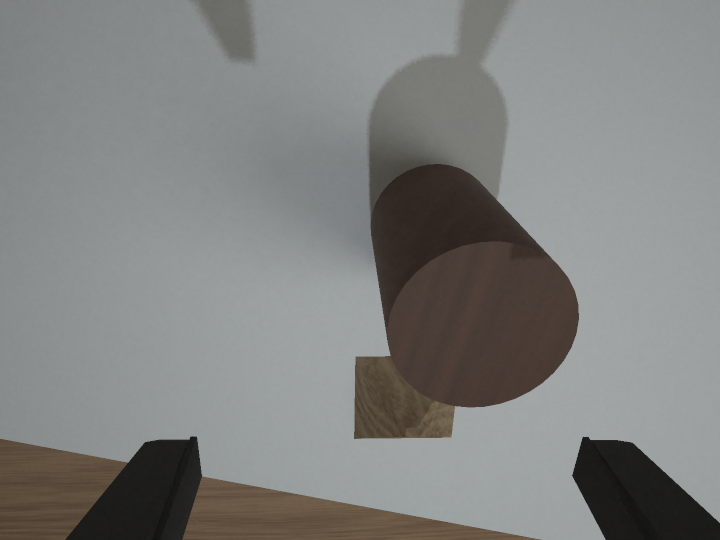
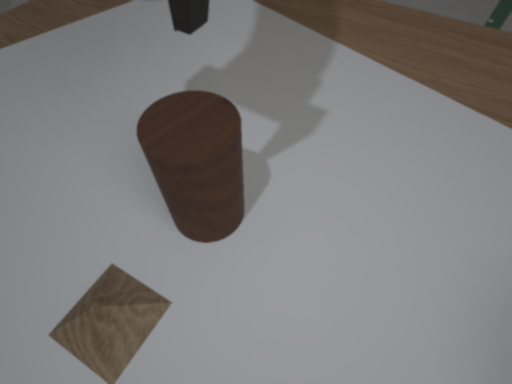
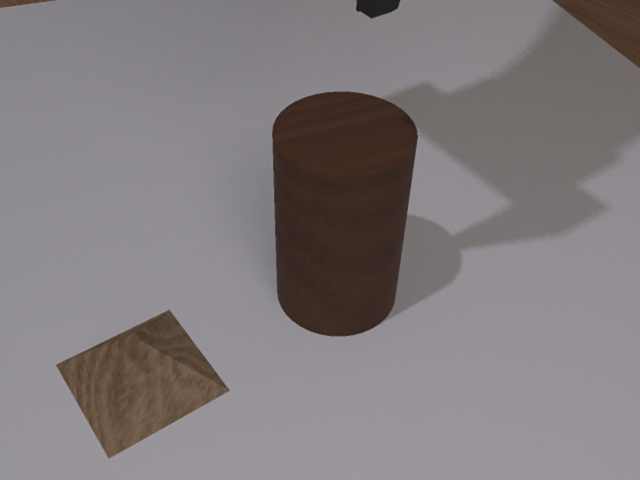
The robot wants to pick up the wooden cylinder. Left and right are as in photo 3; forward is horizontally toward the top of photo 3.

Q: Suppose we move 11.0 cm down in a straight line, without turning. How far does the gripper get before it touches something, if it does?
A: About 4.6 cm
